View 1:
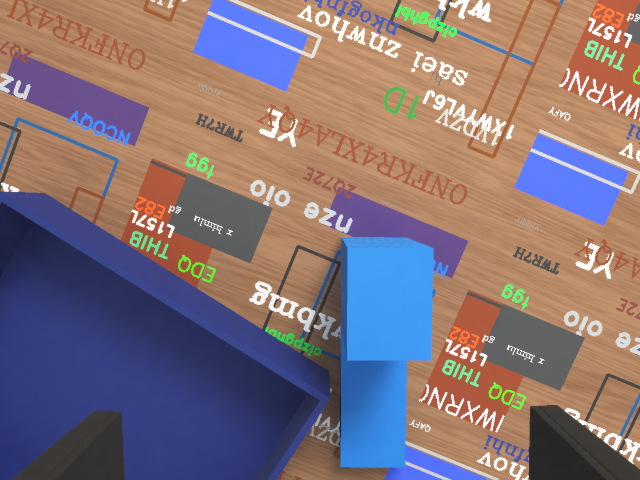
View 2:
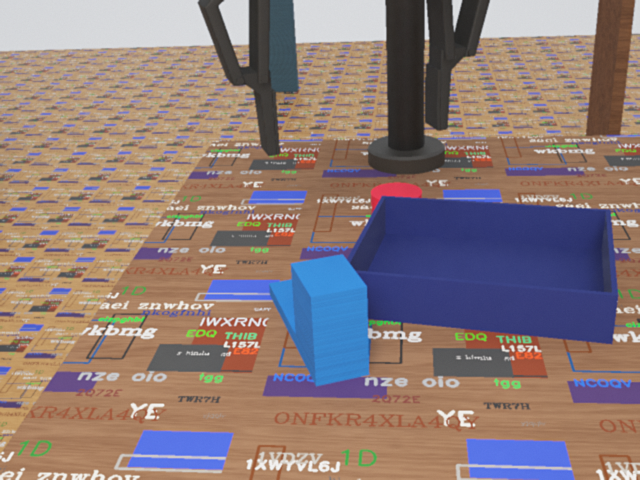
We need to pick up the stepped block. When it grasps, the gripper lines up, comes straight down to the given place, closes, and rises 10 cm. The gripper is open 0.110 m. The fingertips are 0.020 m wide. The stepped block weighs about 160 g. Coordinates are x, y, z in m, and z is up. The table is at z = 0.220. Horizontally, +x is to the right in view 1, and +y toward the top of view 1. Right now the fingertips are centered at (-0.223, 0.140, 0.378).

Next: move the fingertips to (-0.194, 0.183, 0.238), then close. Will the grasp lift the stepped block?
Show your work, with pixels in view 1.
Open fingertips: (277, 245) and (472, 242)
Their height above the table: 0.018 m
Way in: clear.
The fingers overlap it by 0.052 m from their tips.
Width at the pads: 0.038 m
Once gripped, the pads press on it head-on.
Weight: about 160 g
Center of mass: (378, 314), 0.037 m horizontally from the middle of where it's gripped
The pads can hold that.
Answer: Yes.

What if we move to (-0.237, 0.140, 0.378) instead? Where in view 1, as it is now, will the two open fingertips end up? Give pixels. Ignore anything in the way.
(70, 446) and (474, 441)
